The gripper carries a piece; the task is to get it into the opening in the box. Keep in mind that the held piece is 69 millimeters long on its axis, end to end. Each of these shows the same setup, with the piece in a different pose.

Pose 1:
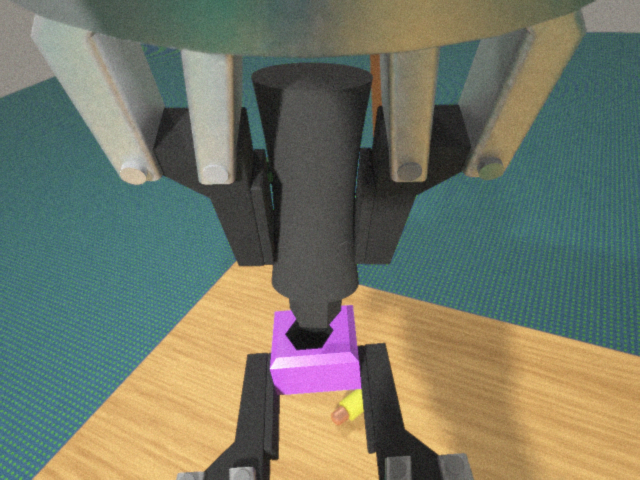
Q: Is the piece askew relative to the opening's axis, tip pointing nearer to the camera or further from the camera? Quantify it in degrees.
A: 1.5° further

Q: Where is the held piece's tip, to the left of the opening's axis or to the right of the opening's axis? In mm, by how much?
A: 3.0 mm right
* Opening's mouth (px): [309, 332]

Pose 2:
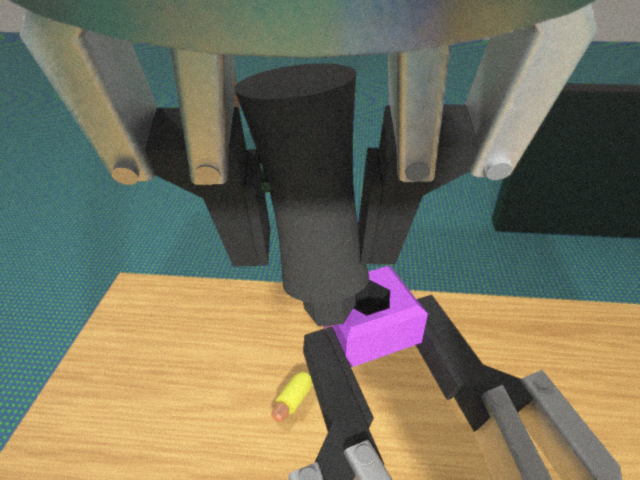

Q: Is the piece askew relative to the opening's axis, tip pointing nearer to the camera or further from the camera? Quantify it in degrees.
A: 2.6° further

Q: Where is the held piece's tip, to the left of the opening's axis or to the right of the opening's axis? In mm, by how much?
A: 11.2 mm left
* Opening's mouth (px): [368, 296]

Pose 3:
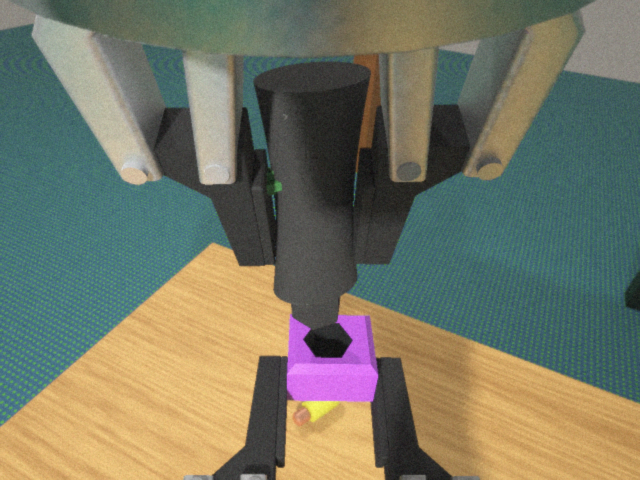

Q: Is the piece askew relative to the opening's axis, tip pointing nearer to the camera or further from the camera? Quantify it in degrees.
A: 0.4° further

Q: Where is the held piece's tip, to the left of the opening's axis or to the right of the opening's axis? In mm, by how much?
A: 4.2 mm left
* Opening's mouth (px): [327, 339]

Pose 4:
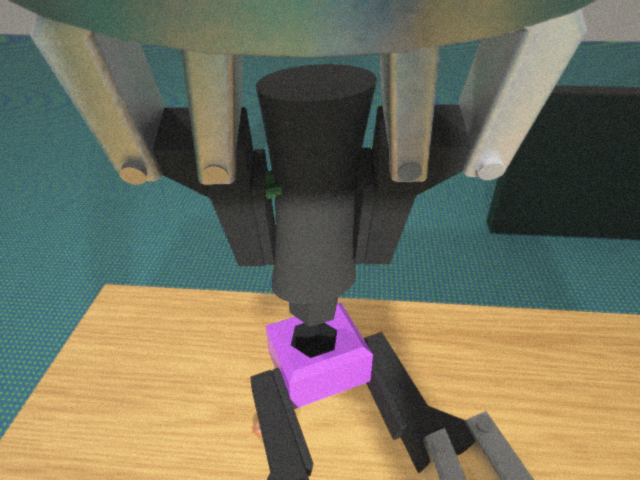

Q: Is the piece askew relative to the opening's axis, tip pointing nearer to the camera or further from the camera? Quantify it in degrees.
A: 3.6° further

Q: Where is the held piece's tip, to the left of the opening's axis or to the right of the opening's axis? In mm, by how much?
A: 0.1 mm right
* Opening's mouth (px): [314, 337]

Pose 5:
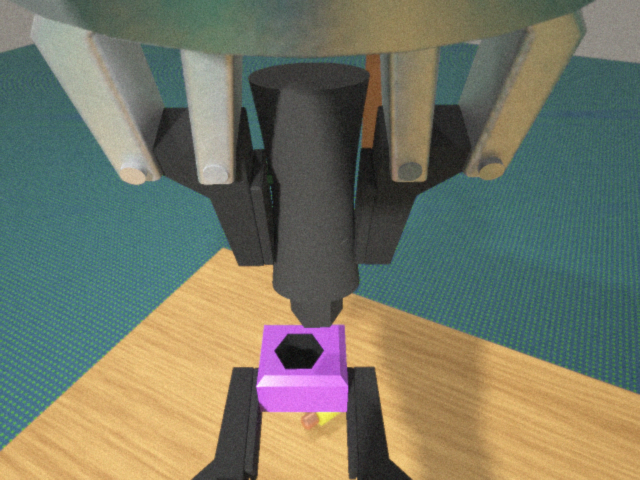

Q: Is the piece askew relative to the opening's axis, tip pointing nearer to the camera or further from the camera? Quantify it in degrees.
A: 0.2° nearer

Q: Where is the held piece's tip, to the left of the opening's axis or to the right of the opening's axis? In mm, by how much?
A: 5.9 mm right
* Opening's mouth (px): [299, 350]

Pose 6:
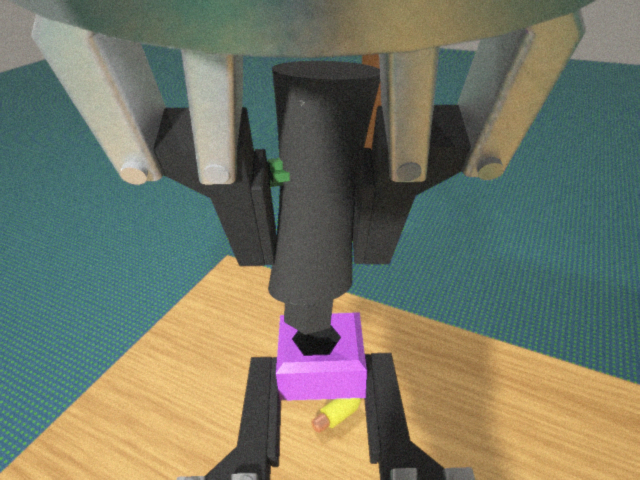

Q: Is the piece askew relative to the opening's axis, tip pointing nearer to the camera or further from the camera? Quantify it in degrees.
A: 4.5° nearer

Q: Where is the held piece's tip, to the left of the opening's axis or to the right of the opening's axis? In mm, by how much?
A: 2.0 mm left
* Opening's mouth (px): [316, 338]

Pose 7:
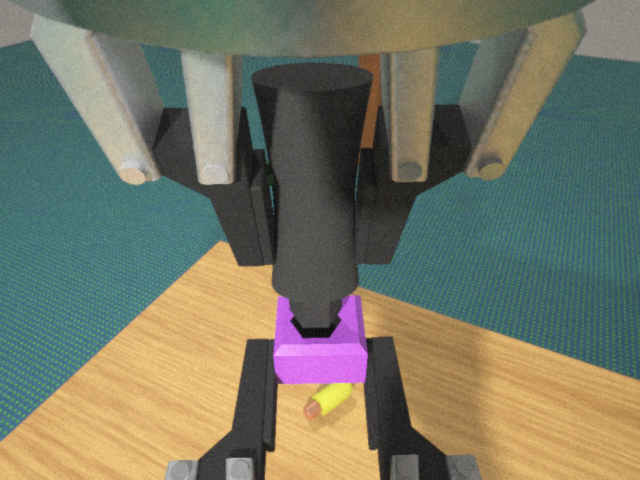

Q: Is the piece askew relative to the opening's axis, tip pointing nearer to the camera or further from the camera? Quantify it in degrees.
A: 0.0°

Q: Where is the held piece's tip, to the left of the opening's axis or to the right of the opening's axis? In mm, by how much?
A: 0.0 mm
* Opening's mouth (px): [315, 320]

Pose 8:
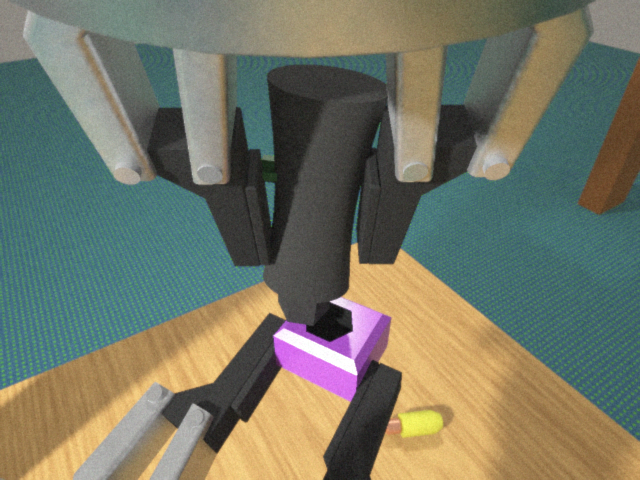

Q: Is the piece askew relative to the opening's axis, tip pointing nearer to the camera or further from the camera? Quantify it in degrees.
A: 3.7° further

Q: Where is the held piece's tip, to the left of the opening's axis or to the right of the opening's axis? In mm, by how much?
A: 7.7 mm left
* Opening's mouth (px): [329, 320]
